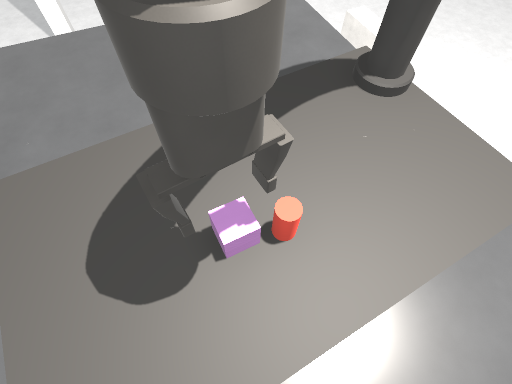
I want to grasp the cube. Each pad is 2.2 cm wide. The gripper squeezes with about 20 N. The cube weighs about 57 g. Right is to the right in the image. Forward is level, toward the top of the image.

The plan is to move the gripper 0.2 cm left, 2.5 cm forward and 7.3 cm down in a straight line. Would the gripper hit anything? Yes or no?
No
